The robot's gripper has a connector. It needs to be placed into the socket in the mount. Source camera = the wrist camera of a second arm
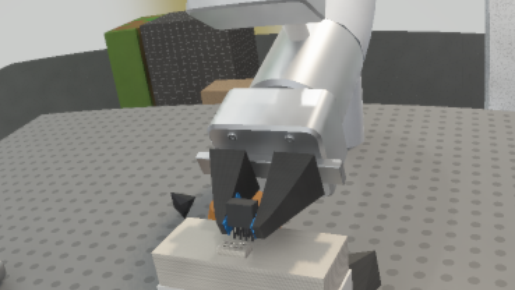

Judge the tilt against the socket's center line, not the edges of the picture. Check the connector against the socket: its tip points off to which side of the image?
Left

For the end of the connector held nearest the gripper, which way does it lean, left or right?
right

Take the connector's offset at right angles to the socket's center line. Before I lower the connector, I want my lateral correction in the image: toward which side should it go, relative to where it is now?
The left.

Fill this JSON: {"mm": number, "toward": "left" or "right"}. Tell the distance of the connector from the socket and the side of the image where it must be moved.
{"mm": 6, "toward": "left"}

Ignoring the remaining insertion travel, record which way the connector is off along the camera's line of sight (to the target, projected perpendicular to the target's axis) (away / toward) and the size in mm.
Toward, 2 mm

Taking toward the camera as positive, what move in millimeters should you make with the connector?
-2 mm

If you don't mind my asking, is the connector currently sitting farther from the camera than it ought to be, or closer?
closer
